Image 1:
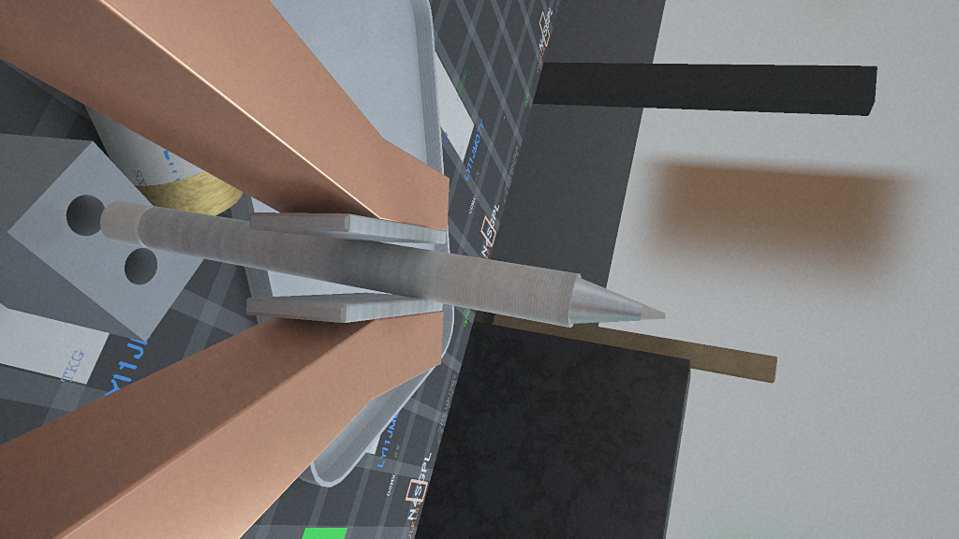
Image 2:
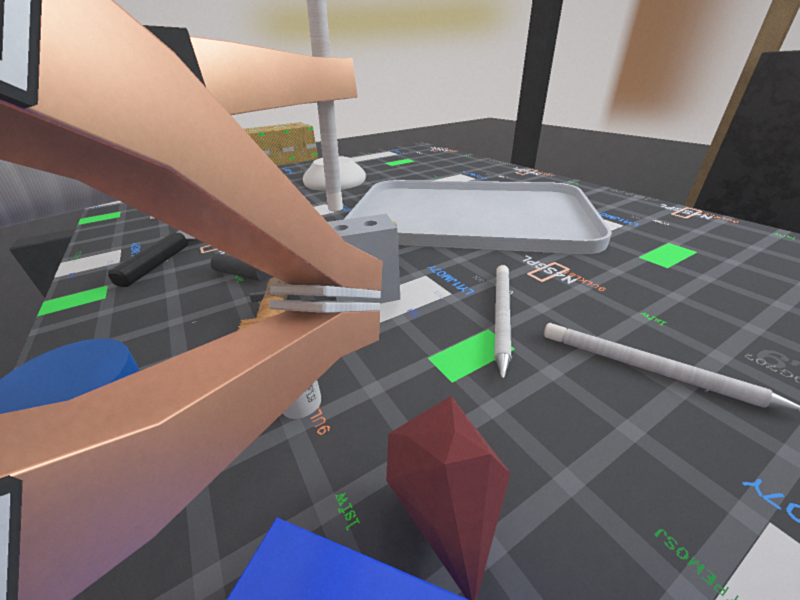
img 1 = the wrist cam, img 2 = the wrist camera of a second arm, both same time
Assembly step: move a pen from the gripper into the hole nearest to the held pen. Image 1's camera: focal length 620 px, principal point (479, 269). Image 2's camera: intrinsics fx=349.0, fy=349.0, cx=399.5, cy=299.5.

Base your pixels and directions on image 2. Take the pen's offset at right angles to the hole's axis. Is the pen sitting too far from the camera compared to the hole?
No

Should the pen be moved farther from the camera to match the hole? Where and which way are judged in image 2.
Yes

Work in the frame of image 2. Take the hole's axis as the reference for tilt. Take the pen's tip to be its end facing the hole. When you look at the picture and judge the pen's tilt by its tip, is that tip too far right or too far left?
The tip is too far left.

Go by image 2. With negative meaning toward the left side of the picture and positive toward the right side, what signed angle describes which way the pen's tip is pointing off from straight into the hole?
-3°

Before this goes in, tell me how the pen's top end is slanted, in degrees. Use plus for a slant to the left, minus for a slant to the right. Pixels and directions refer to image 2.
-3°

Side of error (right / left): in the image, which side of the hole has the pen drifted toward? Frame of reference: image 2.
Left
